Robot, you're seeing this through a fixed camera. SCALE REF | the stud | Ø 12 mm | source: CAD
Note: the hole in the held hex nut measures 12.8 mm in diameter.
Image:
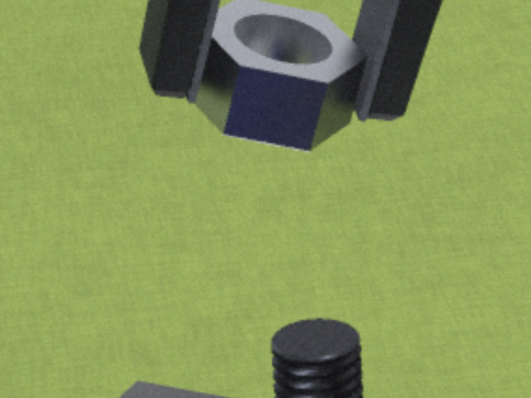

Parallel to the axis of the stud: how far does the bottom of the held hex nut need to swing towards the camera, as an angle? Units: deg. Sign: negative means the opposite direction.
6

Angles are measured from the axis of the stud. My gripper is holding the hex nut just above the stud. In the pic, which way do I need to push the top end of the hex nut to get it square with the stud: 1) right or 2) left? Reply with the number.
2

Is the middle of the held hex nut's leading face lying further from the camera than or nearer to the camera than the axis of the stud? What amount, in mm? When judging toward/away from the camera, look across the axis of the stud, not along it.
Further, 10.3 mm
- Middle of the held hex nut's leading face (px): (265, 108)
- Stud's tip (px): (315, 337)
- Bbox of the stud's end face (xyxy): [270, 317, 359, 358]
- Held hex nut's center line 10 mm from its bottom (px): (282, 40)
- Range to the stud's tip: 35.2 cm
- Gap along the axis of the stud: 28.0 mm
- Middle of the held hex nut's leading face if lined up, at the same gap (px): (303, 137)
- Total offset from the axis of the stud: 11.3 mm
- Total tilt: 17°
